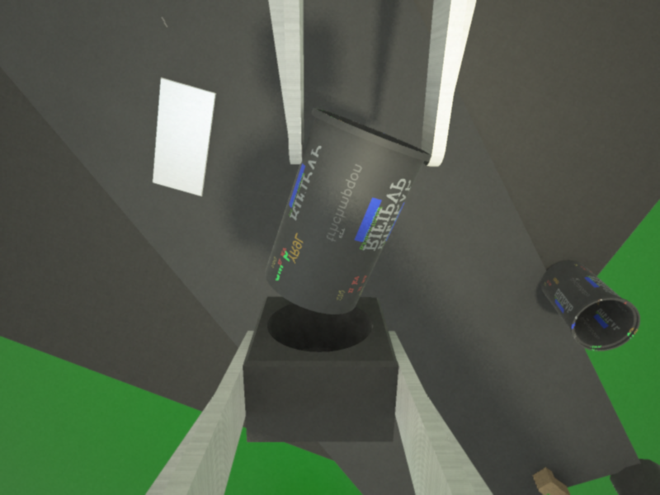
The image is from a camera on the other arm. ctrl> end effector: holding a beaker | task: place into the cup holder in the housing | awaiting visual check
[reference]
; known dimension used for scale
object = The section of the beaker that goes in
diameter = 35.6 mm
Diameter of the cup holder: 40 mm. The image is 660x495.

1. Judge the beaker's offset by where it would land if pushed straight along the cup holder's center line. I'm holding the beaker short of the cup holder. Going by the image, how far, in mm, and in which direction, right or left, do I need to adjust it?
3.2 mm, right
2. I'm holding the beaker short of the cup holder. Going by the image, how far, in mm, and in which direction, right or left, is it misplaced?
3.2 mm, left
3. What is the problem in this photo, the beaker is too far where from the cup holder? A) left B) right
A
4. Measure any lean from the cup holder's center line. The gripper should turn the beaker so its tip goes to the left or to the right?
So the tip goes to the right.
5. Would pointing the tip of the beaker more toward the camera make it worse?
No
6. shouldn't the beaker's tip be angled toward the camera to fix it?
yes
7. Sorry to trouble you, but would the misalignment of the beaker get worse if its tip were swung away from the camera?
Yes
